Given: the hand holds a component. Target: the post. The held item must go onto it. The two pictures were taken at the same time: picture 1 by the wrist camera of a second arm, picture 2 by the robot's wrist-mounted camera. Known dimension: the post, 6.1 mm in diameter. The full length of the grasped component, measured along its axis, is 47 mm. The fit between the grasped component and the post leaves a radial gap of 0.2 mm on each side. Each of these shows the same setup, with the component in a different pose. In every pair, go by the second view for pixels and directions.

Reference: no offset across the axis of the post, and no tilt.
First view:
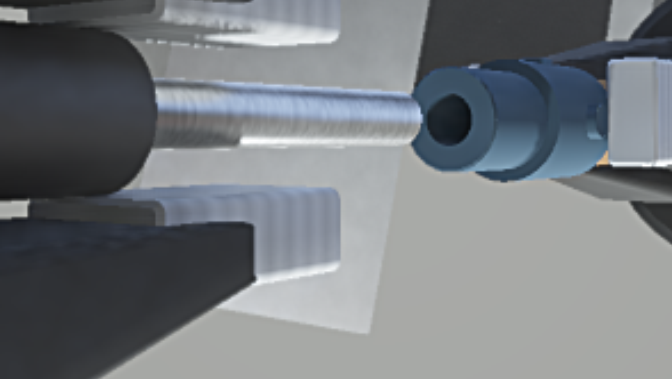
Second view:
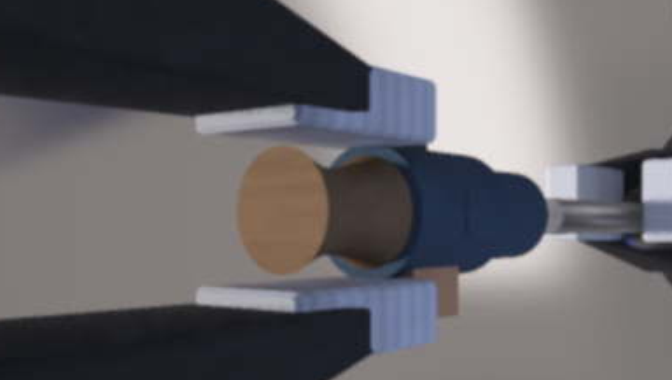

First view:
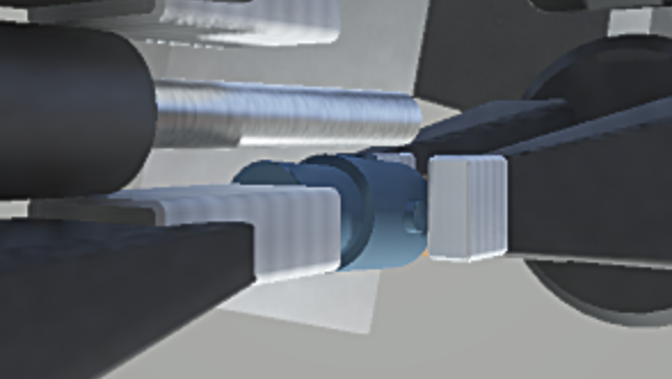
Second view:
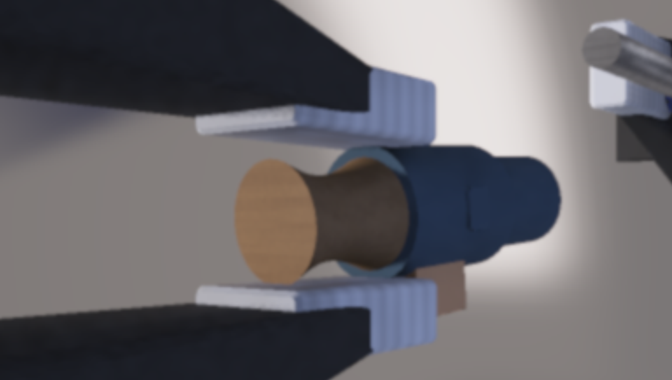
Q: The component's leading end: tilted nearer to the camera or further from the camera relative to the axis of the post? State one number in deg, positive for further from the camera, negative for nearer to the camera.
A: -3.3
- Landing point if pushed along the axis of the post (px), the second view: (531, 199)
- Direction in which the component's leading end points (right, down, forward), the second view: [0.62, -0.09, 0.78]

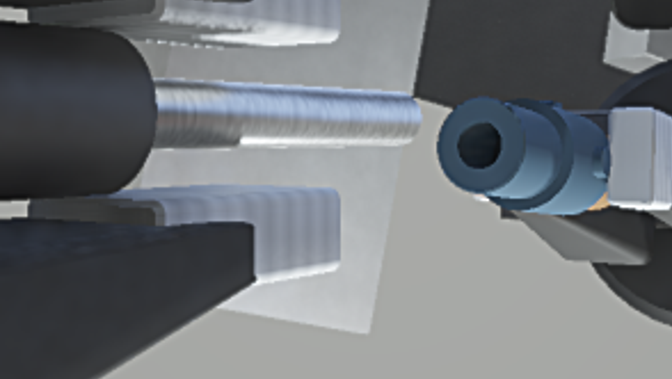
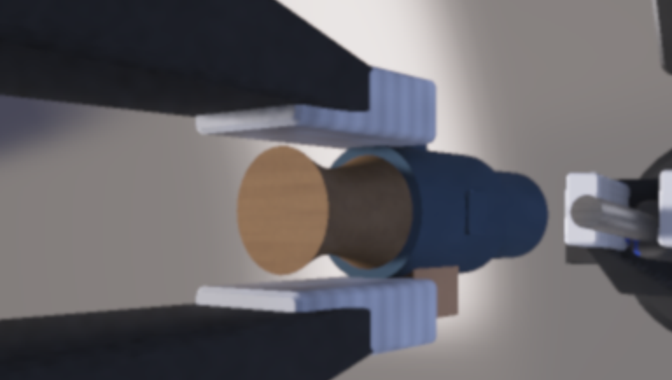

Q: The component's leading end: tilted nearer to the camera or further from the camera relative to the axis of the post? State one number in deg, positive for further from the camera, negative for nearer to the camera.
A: -4.8
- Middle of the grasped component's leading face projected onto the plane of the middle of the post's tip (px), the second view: (568, 227)
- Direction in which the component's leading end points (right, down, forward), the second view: [0.56, -0.01, 0.83]

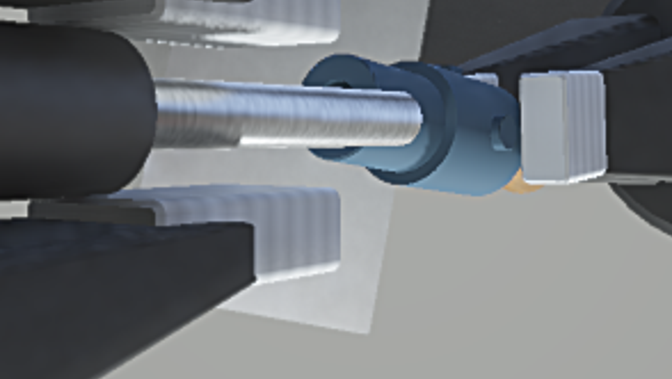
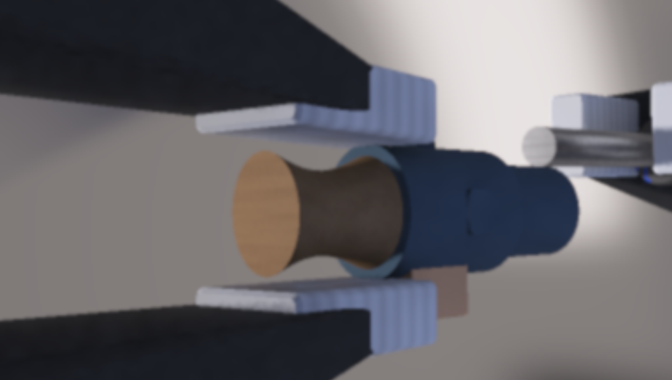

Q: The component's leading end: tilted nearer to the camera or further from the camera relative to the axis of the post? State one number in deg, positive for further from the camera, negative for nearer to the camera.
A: -7.2
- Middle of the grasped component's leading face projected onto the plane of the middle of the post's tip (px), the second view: (549, 210)
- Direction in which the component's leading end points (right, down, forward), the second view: [0.71, -0.03, 0.71]

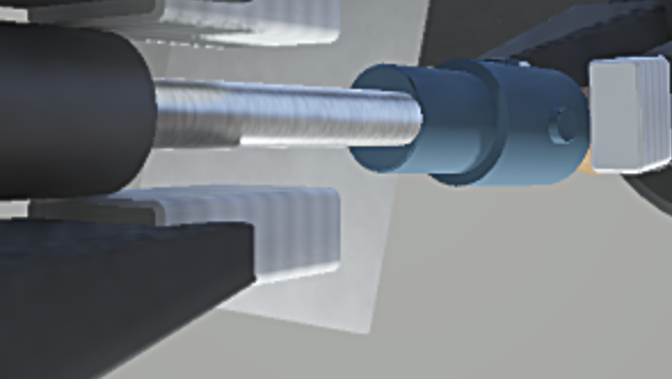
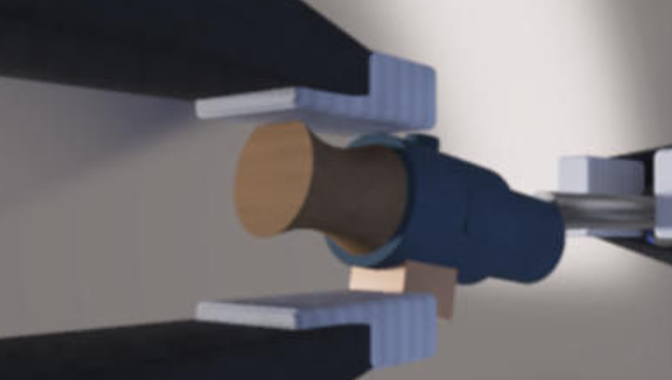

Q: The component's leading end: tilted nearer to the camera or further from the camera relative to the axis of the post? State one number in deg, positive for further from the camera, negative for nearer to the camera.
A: -1.7
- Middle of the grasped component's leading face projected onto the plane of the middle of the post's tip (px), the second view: (542, 240)
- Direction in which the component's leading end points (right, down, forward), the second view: [0.64, 0.16, 0.75]
